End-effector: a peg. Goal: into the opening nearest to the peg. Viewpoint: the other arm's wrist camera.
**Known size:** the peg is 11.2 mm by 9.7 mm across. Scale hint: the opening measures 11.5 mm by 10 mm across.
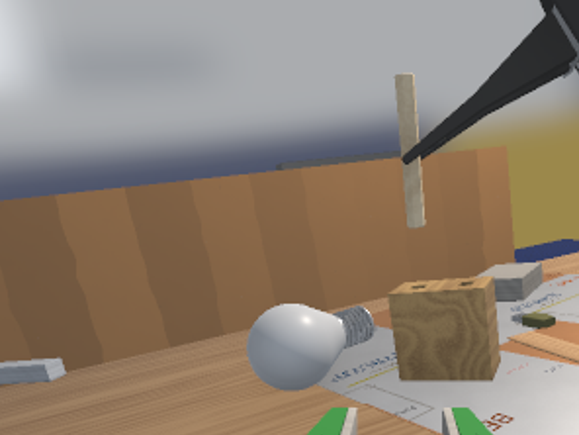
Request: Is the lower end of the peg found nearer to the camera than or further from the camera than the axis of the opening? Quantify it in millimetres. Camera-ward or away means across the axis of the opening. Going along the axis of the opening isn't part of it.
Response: Can't tell exactly from this view: probably between 10.0 mm nearer and 17.0 mm further. A closer look or another angle would help.
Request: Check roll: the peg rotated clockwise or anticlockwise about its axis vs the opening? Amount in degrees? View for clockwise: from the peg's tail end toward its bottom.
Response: Hard to tell from this view: probably between 22° clockwise and 26° anticlockwise. A closer look or another angle would help.
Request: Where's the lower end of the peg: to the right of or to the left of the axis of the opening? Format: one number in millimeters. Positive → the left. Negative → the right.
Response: -3.3
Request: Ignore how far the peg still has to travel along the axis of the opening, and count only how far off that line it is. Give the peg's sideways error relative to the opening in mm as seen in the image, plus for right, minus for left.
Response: +3.3 mm
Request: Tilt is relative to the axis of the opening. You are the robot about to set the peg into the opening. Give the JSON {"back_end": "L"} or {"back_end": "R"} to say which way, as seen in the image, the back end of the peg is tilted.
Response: {"back_end": "R"}
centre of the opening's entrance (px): (418, 286)
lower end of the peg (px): (416, 226)
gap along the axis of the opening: 35.7 mm
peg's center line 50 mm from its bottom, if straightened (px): (405, 137)
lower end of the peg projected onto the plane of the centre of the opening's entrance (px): (423, 285)
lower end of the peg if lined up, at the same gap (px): (411, 227)
